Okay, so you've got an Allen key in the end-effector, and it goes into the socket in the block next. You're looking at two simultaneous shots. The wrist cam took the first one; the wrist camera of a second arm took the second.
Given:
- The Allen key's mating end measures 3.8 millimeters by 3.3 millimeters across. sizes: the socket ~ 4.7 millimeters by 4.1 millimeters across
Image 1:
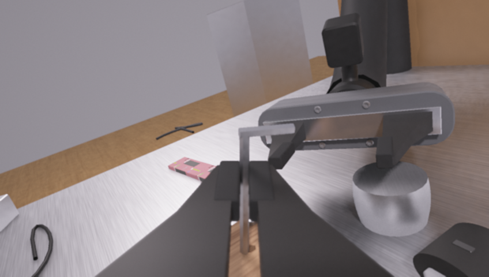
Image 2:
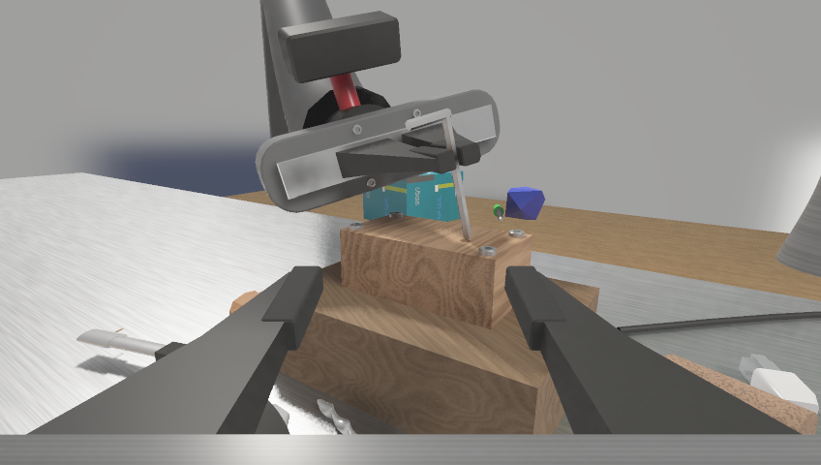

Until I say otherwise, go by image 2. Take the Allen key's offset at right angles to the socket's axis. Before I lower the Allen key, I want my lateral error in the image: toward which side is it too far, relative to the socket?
The right.
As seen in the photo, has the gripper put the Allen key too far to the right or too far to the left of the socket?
It has put it too far to the right.
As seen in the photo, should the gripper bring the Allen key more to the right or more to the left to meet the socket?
It should bring it more to the left.
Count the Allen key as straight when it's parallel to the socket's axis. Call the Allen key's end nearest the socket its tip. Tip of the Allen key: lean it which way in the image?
Left
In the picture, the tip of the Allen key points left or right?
right
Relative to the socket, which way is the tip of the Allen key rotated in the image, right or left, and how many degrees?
Right, 12 degrees
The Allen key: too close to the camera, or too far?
Too far
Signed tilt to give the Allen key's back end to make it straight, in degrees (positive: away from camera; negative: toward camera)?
+7°
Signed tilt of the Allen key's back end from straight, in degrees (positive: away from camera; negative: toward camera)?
-7°
